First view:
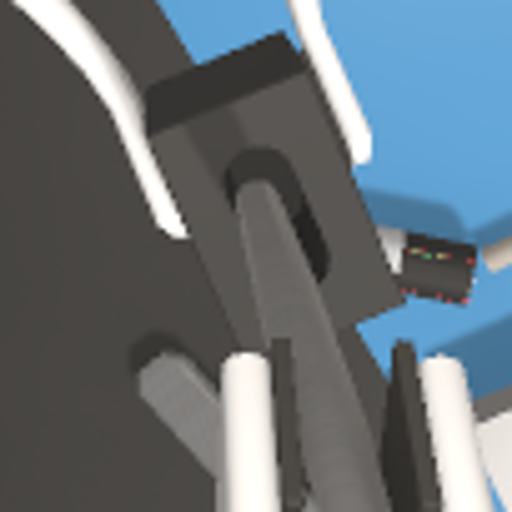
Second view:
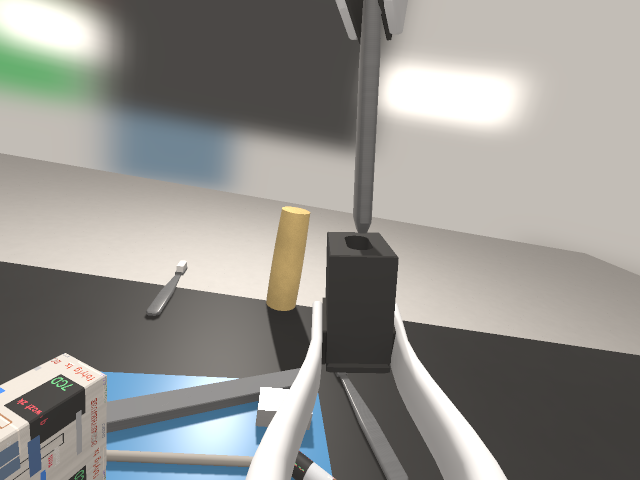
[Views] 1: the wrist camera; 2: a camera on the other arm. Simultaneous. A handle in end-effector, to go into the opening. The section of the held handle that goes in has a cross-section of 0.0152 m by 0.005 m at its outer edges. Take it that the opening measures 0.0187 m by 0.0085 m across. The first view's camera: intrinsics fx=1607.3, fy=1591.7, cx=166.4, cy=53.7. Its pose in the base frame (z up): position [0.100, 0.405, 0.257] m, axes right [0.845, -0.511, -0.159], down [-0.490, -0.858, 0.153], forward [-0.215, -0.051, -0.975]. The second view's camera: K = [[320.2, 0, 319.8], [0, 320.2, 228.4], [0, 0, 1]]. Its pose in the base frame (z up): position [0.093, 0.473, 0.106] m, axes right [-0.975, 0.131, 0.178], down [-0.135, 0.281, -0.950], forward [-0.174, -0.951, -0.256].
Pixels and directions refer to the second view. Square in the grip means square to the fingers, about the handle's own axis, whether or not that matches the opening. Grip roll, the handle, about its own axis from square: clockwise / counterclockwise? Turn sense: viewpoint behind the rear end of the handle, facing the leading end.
counterclockwise
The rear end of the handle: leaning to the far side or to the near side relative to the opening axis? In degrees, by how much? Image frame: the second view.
0°
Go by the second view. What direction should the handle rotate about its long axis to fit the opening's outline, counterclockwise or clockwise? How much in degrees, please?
0°
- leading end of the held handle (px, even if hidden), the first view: x=272, y=234
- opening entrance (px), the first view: x=276, y=221
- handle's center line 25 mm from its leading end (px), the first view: x=290, y=294
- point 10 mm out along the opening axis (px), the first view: x=283, y=242
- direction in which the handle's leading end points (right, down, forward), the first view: [-0.01, -0.13, 0.99]
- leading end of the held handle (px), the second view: x=361, y=230
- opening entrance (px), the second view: x=358, y=242
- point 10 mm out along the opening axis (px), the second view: x=359, y=213
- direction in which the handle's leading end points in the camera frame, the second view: [-0.02, 0.98, 0.22]
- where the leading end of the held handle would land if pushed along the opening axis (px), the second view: x=360, y=242
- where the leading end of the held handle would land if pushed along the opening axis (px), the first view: x=270, y=226
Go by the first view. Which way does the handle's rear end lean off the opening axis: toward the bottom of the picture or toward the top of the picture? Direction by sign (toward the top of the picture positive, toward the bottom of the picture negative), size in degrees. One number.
0
